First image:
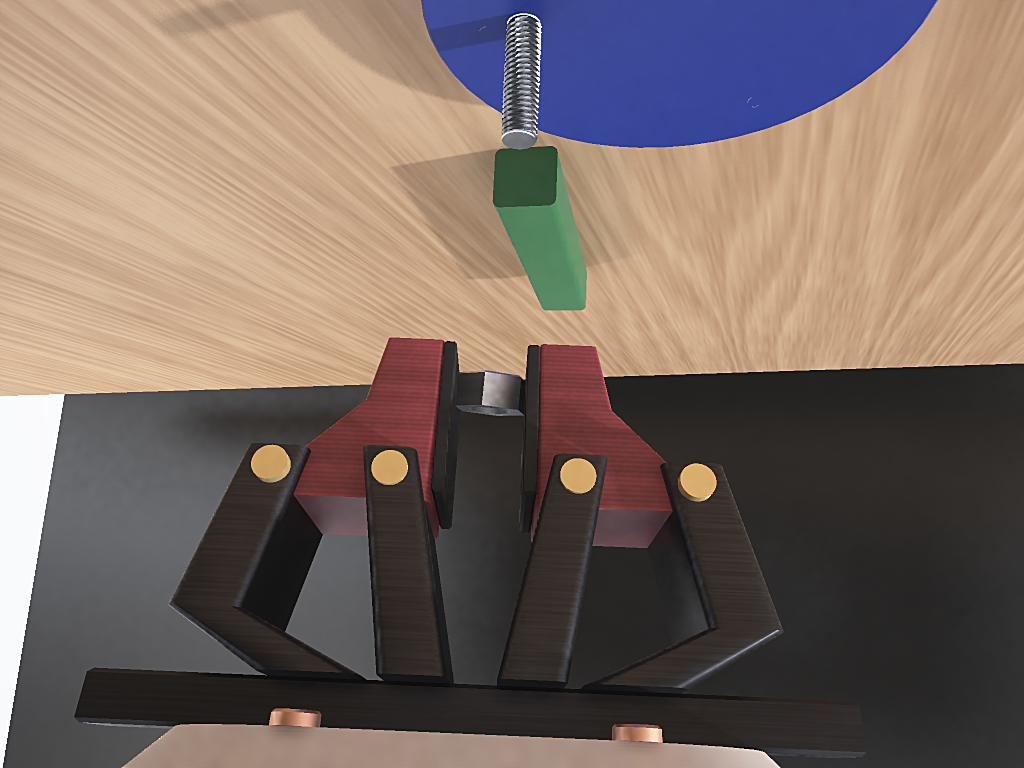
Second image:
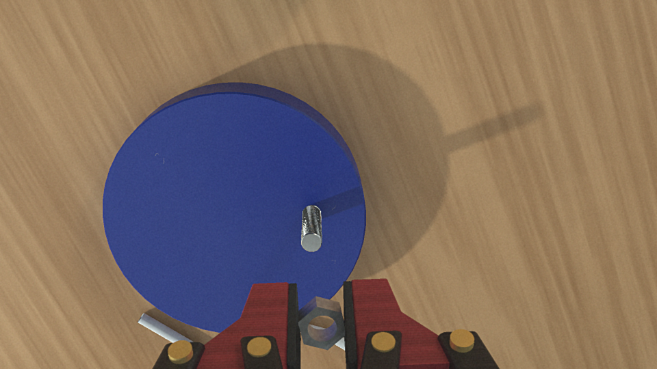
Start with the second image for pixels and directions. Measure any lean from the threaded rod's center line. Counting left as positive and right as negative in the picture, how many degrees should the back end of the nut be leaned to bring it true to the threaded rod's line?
3°
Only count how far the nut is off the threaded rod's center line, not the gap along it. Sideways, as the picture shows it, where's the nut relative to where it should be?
Too far right
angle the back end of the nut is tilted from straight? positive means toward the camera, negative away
+2°
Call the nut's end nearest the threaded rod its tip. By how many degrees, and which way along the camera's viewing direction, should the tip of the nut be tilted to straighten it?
2° toward the camera
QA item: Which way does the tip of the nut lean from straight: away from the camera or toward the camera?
The tip leans 2° away from the camera.
